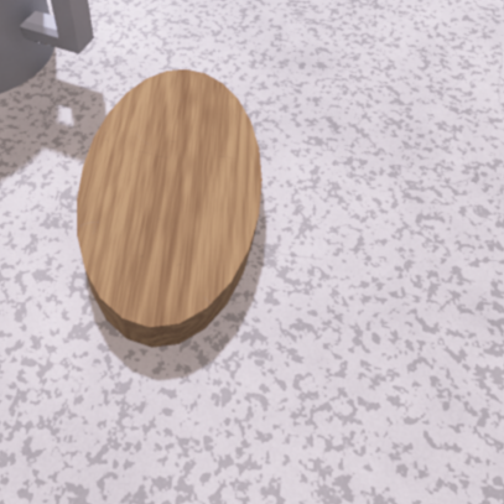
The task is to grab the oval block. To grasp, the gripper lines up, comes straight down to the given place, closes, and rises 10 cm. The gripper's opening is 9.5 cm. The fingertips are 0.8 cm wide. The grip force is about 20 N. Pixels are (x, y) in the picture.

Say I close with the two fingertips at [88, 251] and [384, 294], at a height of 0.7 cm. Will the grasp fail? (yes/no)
yes
